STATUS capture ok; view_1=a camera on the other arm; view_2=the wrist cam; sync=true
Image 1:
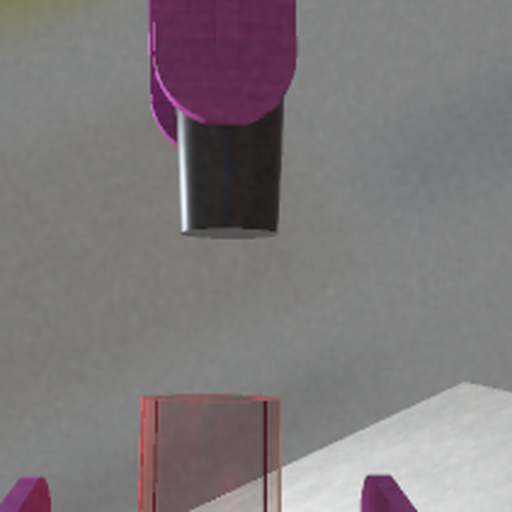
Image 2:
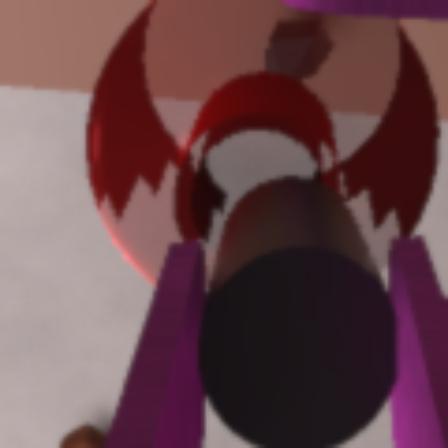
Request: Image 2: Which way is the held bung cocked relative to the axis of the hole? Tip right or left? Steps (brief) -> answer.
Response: Tip at (290, 248)
20 mm back along its center line: (297, 325)
If it were straight, that would be at (289, 325)
The difference has a component of 8.1 px right
At about 11.41 px/mm, that's 8.1 / 11.41 = 0.7 mm
Its tail end leans asin(0.7 / 20) = 2° that way, so its tip points left
Final answer: Left
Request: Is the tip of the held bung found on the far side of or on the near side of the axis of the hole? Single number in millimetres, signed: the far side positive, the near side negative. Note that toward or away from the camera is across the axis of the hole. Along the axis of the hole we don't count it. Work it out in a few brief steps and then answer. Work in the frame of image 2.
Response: Image 2: tip at (290, 248), hole at (257, 199)
Image 1: tip at (228, 234), hole at (211, 397)
Let g be the gap along the axis, d the offset away from image 2's camera, and s the offset to the right in image 2
s ≈ 4.0 mm
In image 2 it looks 4.5 mm out along the axis: 0.28 g + 0.96 d - 0.04 s = 4.5
In image 1 it looks 24.0 mm out along the axis: 1.0 g - 0.06 s = 24.0
Solving: g = 24.2 mm, d = -2.2 mm
Final answer: -2.2
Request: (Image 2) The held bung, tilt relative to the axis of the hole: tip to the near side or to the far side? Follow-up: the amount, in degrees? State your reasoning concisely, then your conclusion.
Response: If it were straight, the held bung would be seen about 18° from end-on
It's seen about 18° from end-on
Its tail end leans 18 - 18 = 0°
Final answer: 0°
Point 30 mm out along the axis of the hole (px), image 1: (213, 201)
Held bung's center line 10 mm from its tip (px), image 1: (229, 169)
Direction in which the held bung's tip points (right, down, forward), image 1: [-0.01, 0.99, -0.15]
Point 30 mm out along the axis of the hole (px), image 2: (248, 289)
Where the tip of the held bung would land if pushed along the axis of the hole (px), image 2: (291, 181)
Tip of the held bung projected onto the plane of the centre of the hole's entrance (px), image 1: (227, 399)
